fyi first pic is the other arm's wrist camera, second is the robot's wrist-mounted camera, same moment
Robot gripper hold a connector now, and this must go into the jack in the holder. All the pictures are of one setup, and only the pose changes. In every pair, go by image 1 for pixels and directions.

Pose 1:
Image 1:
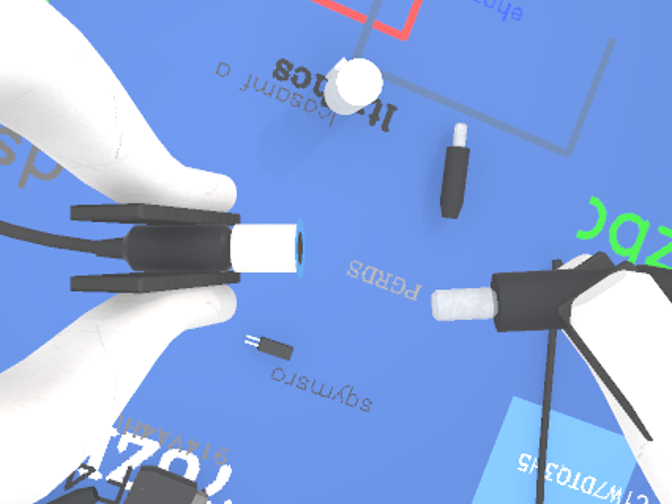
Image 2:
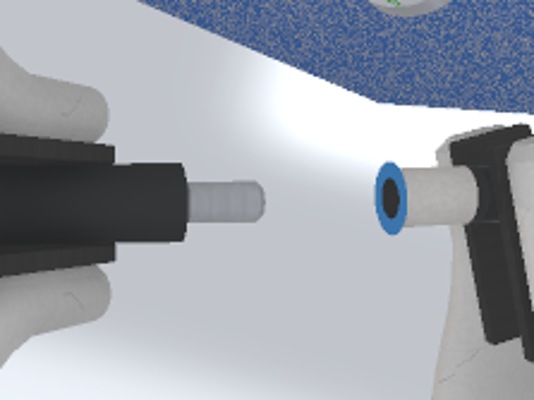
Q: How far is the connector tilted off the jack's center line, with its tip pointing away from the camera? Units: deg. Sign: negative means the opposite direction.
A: -1

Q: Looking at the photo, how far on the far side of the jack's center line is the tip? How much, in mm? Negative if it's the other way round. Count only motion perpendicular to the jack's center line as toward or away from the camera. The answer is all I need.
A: +2.1

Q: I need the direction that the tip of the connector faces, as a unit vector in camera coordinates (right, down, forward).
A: [-0.99, 0.06, 0.15]

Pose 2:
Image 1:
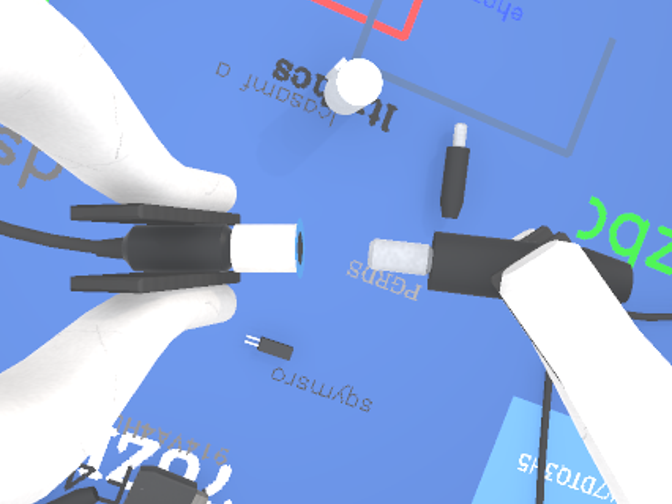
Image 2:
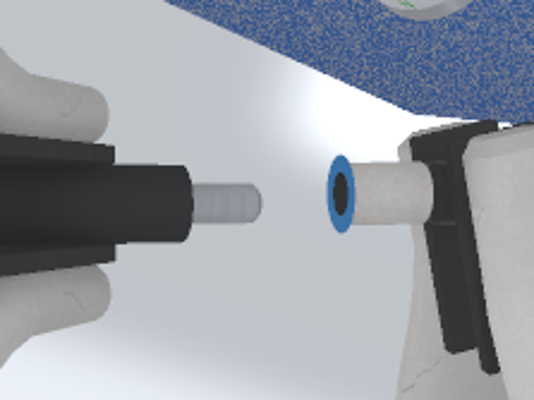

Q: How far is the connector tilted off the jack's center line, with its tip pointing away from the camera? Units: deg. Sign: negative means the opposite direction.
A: -1

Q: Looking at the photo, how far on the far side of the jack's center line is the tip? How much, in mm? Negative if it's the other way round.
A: -1.0

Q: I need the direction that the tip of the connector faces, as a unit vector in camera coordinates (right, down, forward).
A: [-0.98, -0.12, 0.15]

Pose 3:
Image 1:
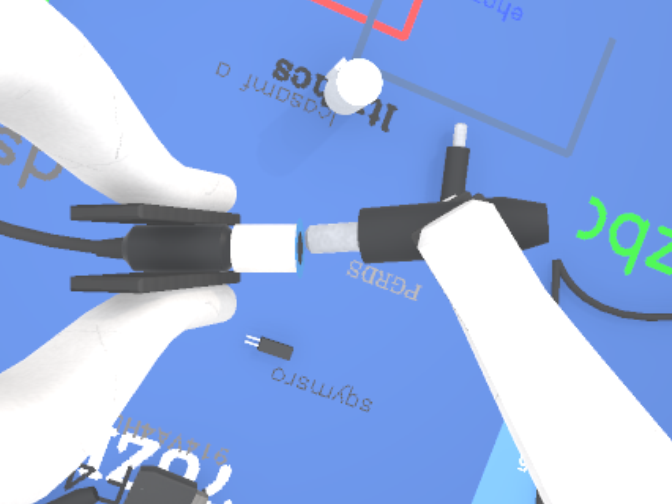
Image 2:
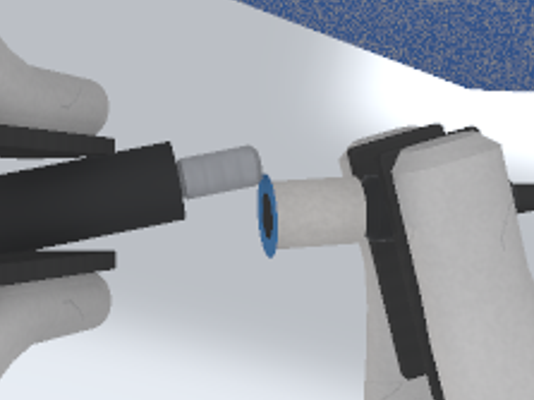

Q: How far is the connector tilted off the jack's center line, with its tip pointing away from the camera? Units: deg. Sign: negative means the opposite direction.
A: +8

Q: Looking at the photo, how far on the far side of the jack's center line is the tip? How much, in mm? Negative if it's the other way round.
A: +6.7

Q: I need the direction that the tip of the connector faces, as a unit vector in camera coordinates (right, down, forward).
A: [-0.95, 0.06, 0.31]

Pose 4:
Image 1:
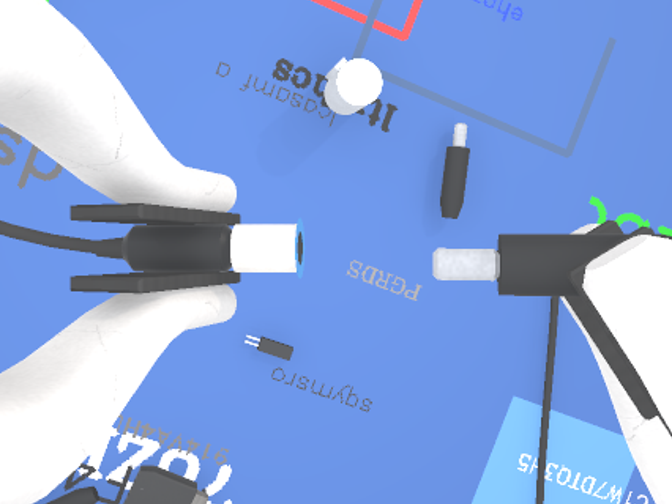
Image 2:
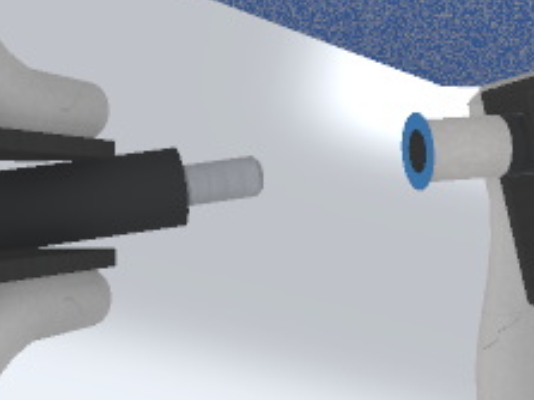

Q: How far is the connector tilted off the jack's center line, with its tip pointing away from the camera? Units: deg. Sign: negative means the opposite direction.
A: +4

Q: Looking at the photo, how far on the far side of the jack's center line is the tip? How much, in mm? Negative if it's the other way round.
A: -1.4

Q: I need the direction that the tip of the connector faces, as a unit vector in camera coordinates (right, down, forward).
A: [-0.97, 0.00, 0.24]

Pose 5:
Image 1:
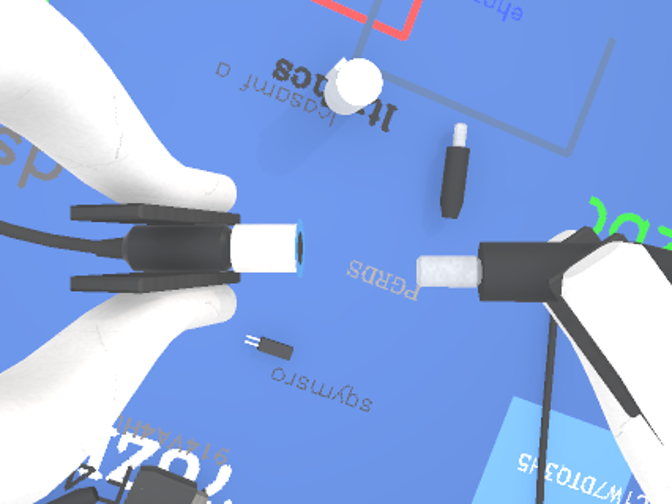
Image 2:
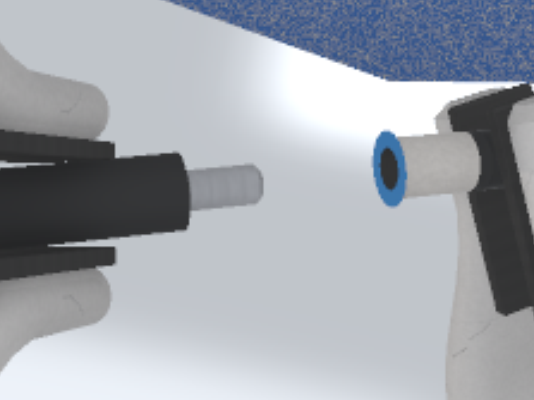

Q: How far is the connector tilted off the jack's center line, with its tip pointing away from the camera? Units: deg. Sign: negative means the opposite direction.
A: 0

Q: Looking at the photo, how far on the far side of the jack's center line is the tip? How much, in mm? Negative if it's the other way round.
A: +0.3

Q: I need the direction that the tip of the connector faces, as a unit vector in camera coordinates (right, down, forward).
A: [-0.98, 0.00, 0.18]

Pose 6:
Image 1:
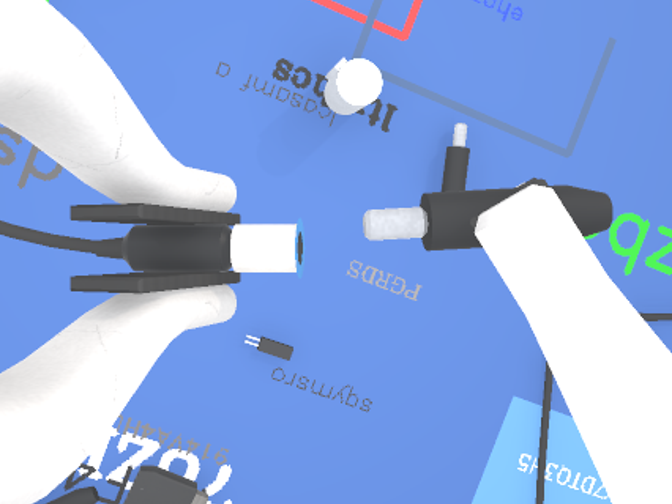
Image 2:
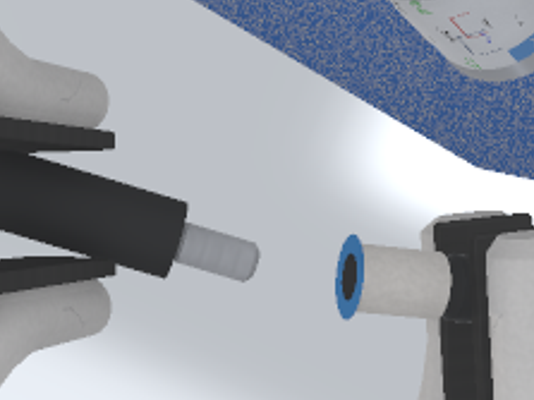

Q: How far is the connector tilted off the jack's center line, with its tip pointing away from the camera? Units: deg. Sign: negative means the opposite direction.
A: -10

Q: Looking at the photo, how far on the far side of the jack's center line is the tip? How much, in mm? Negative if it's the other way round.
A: -0.1

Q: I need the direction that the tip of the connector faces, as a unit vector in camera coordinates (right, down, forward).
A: [-1.00, 0.06, 0.00]
